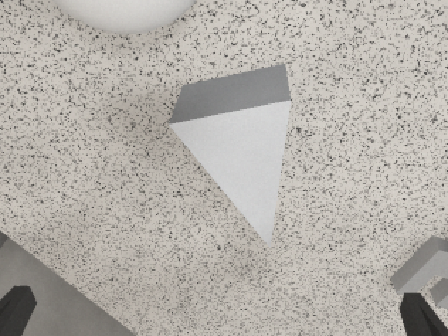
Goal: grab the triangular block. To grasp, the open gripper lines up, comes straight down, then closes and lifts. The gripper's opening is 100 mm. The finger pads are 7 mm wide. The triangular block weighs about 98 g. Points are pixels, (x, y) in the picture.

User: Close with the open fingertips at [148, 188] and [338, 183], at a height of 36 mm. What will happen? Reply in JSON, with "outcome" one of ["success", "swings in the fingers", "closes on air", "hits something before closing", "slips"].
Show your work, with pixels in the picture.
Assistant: Way in: clear.
The fingers overlap it by 5 mm from their tips.
Width at the pads: 29 mm
Once gripped, the pads press on it about 15° from head-on.
Weight: about 98 g
Center of mass: [245, 141], 18 mm horizontally from the middle of where it's gripped
The pads can hold that.
Answer: {"outcome": "success"}
